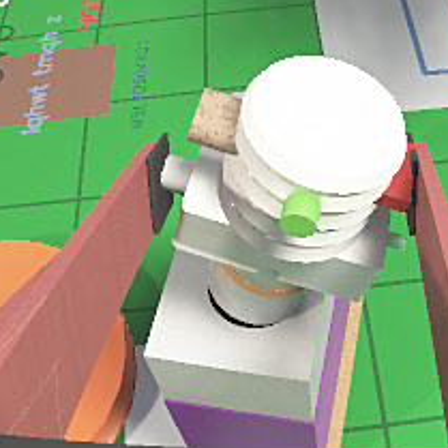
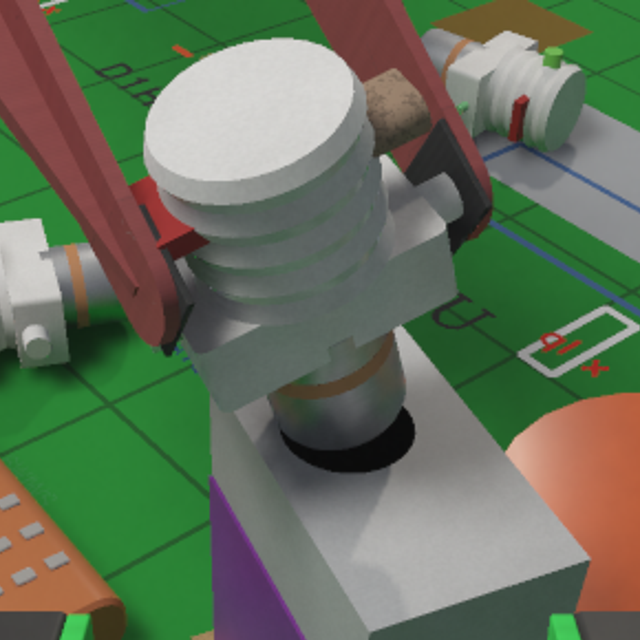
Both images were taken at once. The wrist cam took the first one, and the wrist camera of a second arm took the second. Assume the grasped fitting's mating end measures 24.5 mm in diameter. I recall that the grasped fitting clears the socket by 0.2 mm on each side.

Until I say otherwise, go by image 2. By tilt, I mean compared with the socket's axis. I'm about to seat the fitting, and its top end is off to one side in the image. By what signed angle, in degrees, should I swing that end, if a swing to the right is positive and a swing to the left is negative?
14°

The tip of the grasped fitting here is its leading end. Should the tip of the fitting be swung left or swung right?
It should be swung left.

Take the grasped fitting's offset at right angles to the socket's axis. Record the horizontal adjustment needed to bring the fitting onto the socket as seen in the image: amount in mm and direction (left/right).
2 mm right

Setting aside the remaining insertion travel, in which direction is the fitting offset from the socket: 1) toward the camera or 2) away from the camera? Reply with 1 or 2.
2

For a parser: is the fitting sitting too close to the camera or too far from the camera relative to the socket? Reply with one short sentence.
It is too far from the camera.

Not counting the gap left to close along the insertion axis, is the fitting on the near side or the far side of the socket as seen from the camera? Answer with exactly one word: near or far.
far

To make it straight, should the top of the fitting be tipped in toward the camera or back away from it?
It should be tipped 11 degrees back away from the camera.

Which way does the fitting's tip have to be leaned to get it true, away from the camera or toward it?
Toward
